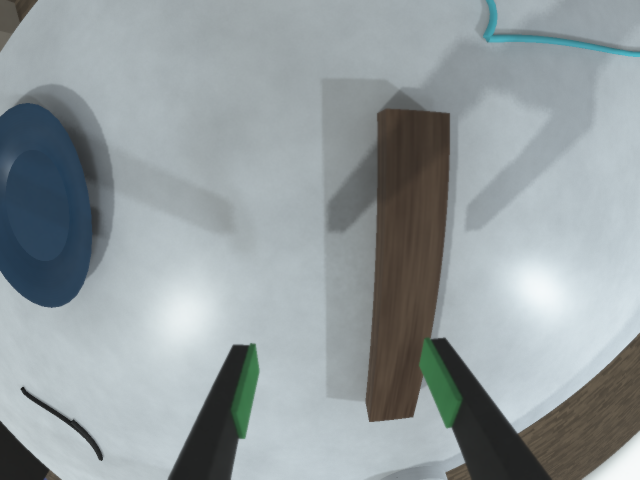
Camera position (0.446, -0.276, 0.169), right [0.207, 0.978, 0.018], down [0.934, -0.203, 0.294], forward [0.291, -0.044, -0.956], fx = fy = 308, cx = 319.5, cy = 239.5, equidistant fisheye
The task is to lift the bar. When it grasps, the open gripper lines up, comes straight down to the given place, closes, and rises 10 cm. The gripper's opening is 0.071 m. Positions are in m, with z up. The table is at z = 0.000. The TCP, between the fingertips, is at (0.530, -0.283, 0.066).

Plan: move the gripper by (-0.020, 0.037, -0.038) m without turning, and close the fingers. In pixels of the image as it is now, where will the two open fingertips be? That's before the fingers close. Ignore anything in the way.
(330, 266) and (462, 262)

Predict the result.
The fingers miss it, and close on air.

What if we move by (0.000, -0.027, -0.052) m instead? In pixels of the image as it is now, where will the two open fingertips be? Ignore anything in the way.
(229, 308) and (350, 307)

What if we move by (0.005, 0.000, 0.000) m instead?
(261, 365) and (421, 359)

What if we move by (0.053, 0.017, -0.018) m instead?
(321, 402) and (441, 392)

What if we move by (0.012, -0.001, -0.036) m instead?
(272, 333) and (401, 329)
